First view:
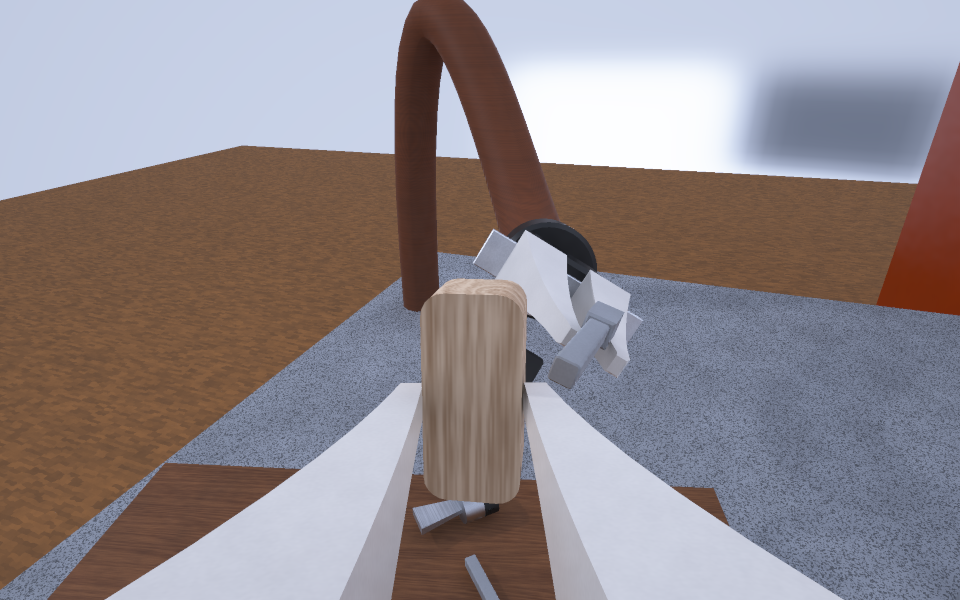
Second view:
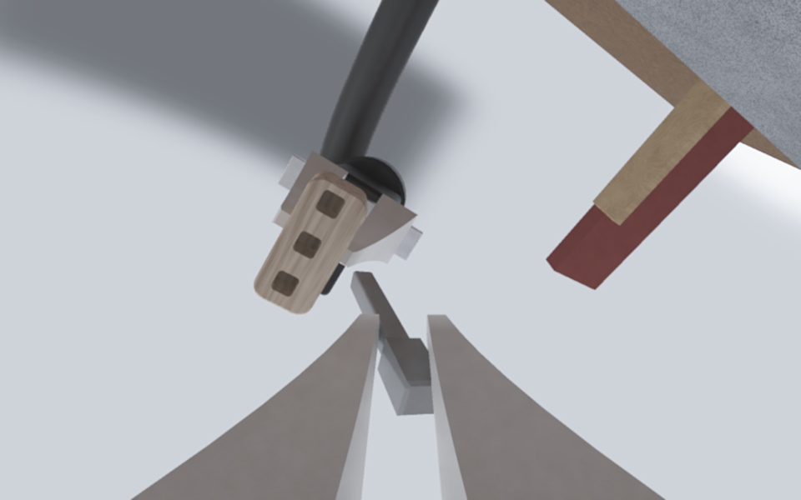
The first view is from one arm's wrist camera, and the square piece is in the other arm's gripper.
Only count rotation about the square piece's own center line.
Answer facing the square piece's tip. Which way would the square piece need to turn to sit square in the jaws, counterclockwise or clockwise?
clockwise
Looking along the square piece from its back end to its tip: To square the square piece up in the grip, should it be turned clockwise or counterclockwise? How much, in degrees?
counterclockwise, 14°
